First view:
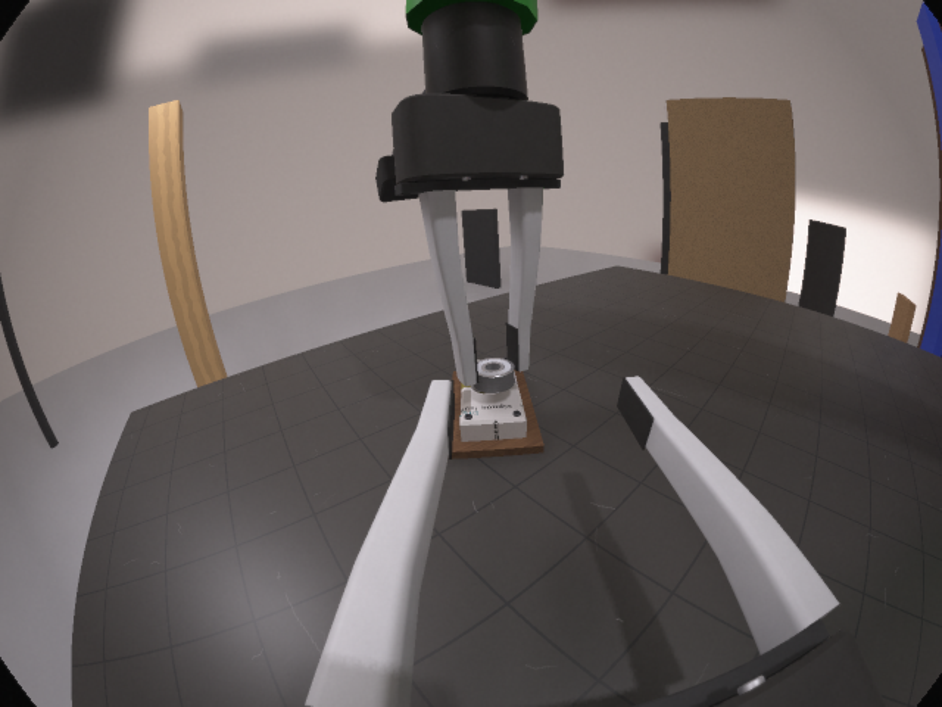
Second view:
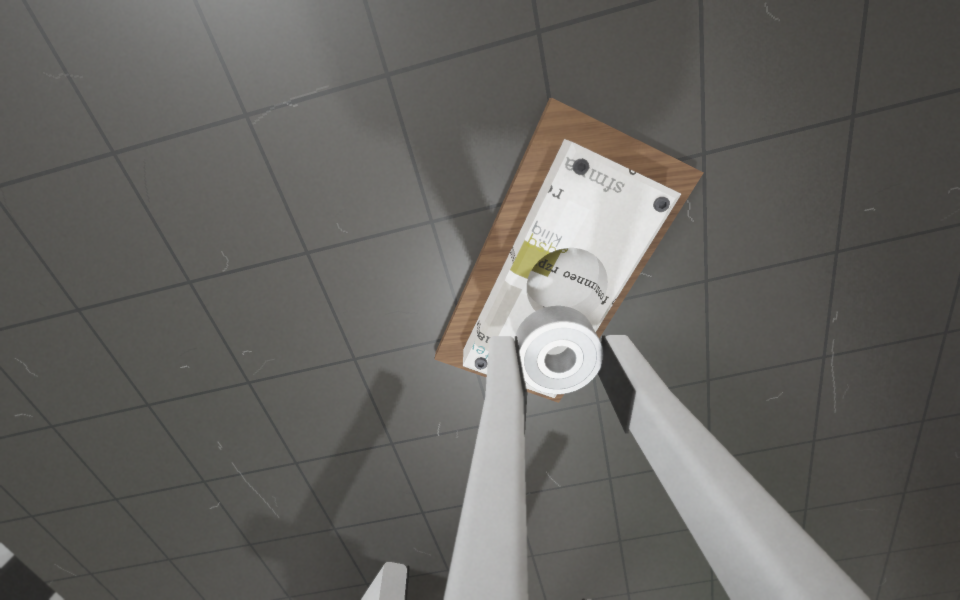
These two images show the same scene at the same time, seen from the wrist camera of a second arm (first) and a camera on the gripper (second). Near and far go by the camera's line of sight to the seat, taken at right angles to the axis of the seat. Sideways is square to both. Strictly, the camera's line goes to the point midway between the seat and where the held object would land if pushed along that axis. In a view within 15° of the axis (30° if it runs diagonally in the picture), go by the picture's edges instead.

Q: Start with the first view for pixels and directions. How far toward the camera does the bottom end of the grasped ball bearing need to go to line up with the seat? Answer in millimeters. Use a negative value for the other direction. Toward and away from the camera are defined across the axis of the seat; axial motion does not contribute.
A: -17.4

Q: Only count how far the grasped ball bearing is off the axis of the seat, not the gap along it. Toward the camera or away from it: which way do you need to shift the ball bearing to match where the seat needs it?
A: Away
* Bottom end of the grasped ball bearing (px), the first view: (493, 382)
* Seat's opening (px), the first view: (490, 383)
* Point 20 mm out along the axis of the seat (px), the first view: (489, 359)
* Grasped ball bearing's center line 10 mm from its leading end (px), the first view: (493, 369)
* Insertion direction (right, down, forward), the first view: [0.06, 0.92, 0.40]
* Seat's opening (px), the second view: (566, 286)
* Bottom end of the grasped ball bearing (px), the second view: (554, 341)
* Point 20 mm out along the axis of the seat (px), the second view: (579, 311)
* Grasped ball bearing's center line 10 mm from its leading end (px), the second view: (559, 356)
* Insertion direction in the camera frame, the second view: [-0.01, -0.42, 0.91]
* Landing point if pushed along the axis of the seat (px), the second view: (549, 327)
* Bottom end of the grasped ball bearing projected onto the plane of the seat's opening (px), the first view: (494, 395)
